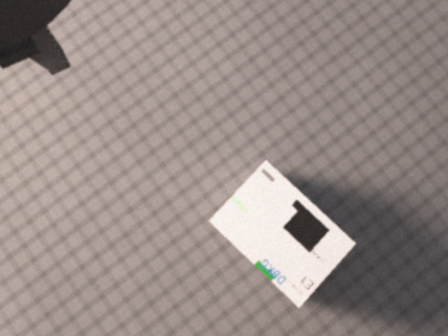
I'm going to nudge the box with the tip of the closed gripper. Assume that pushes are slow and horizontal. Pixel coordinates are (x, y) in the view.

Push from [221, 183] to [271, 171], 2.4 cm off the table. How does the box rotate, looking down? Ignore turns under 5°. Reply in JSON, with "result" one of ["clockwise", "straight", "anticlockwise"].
{"result": "clockwise"}

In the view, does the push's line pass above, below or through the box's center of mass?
Above it

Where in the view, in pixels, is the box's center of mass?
[282, 232]

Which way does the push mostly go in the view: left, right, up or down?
right
